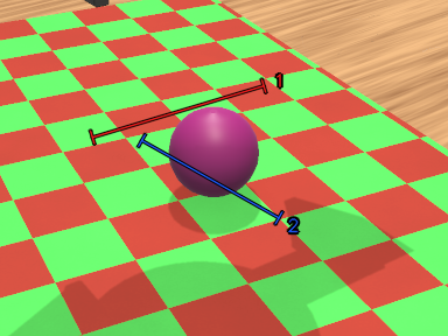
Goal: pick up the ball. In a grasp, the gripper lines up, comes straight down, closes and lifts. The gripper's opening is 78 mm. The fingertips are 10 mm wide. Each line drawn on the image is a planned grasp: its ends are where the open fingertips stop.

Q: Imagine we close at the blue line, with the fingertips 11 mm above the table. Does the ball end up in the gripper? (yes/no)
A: yes
